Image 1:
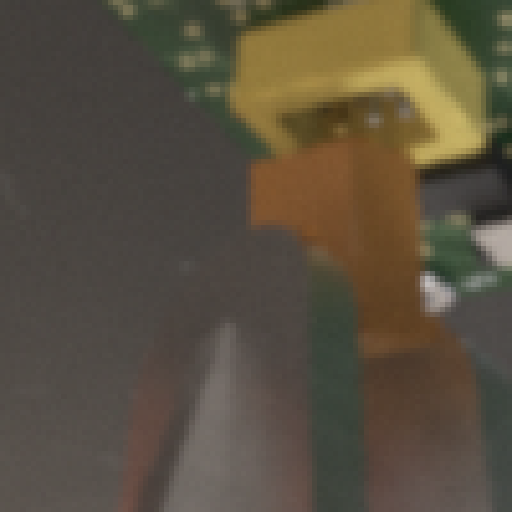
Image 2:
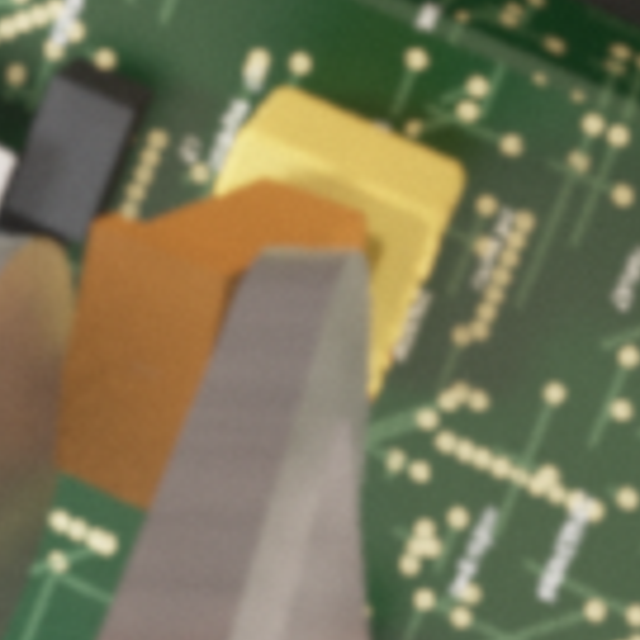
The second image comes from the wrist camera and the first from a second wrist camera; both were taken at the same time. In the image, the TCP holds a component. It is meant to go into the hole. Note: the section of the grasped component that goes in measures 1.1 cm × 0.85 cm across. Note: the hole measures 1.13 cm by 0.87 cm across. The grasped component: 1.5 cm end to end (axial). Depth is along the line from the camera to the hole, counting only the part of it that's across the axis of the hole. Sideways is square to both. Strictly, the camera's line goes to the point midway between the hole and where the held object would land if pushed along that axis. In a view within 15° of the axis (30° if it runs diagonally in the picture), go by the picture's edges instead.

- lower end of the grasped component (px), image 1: (331, 158)
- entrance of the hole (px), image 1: (358, 128)
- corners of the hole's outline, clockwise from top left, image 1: (271, 115), (398, 83), (445, 140), (322, 170)
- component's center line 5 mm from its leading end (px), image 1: (335, 221)
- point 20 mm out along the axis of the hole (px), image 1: (349, 362)
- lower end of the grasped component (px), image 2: (297, 282)
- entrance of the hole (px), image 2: (293, 290)
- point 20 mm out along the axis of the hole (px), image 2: (159, 499)
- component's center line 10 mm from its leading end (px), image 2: (192, 338)
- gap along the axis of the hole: 2.5 mm
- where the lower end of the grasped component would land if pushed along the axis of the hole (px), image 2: (310, 262)
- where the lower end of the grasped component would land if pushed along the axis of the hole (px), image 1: (333, 132)
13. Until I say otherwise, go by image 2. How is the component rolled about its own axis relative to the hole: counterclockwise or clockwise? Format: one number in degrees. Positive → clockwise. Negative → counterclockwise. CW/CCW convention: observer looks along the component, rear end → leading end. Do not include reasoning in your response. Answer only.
-13.7
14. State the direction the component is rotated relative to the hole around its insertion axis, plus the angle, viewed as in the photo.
counterclockwise, 13.7°
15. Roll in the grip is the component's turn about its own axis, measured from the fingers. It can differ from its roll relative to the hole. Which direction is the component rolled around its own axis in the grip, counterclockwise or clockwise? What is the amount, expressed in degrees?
8.9° clockwise
